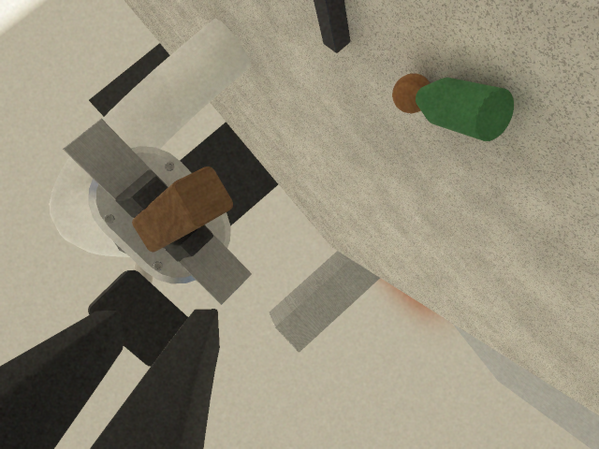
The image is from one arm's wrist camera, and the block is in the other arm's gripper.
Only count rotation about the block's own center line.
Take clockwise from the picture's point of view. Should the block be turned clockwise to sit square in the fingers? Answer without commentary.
No
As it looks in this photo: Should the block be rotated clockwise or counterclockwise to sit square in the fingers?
Counterclockwise
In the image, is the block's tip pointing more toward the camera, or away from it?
Toward
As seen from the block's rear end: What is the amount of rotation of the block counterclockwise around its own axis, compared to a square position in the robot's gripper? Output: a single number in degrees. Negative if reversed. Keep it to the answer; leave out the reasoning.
14
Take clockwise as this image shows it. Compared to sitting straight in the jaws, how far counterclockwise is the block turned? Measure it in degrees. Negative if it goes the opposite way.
-14
